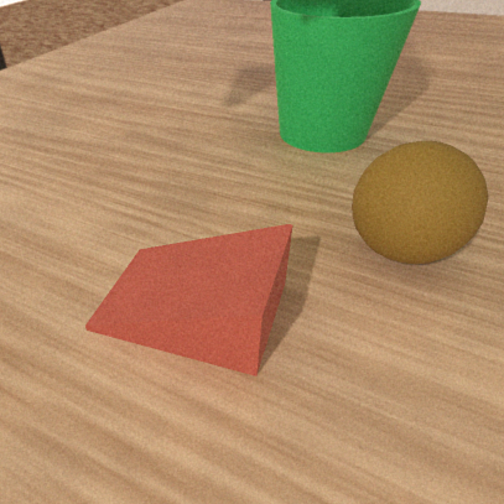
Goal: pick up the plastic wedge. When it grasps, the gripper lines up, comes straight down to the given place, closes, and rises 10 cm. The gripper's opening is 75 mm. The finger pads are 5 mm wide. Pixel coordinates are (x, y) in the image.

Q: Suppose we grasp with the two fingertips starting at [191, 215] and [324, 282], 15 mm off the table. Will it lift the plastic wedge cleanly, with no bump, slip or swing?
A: No
